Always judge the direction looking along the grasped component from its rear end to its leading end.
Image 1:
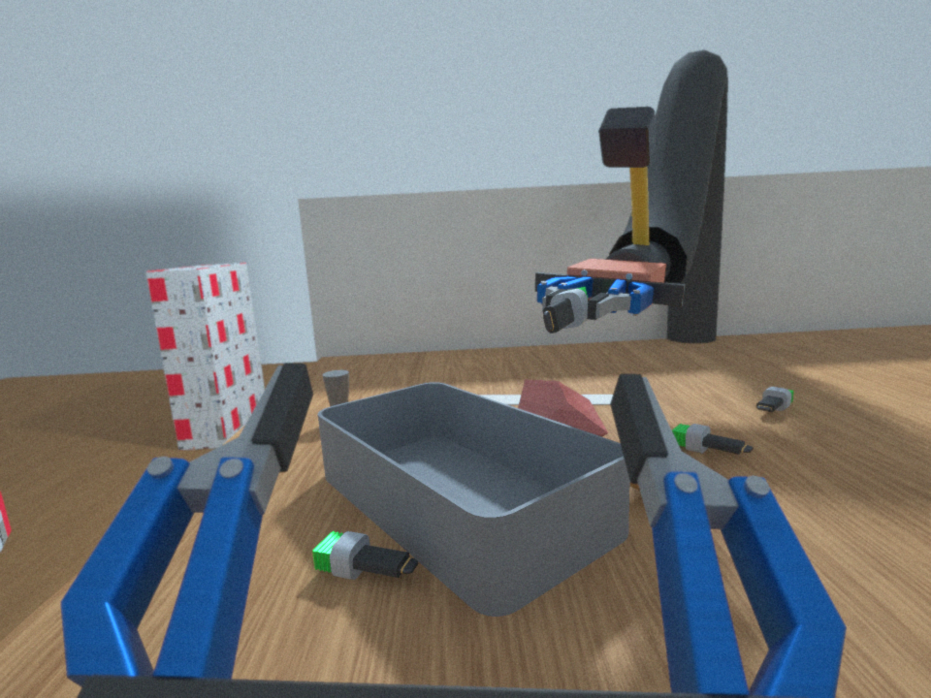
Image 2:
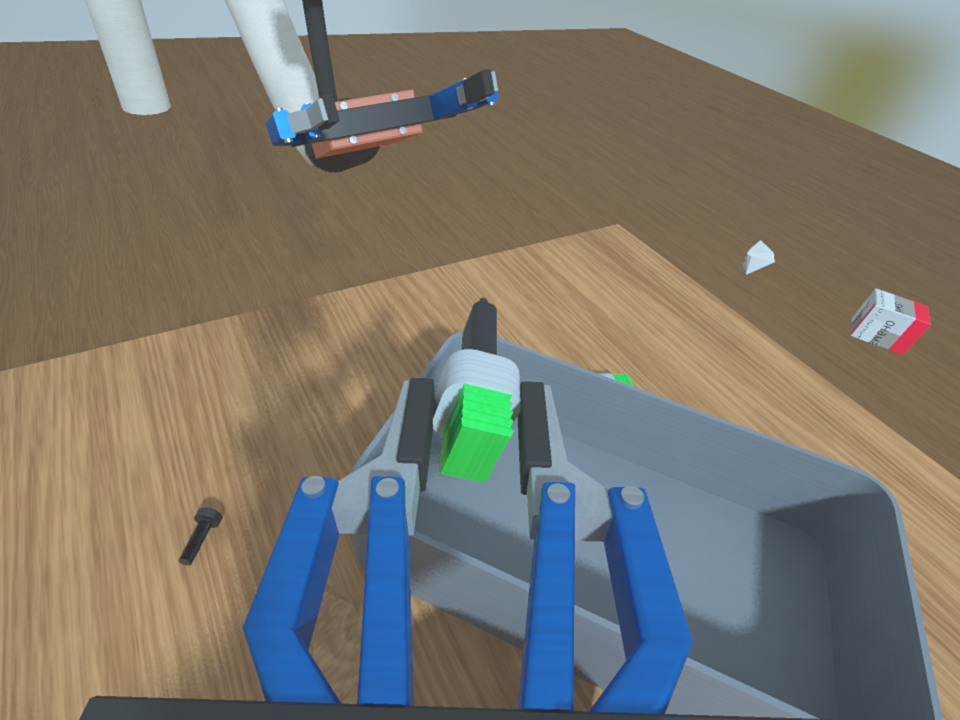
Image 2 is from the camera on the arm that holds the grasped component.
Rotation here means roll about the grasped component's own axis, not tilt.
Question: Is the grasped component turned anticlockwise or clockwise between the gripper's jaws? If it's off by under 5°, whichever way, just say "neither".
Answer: clockwise
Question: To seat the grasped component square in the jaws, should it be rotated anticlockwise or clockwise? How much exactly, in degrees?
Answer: 16° anticlockwise
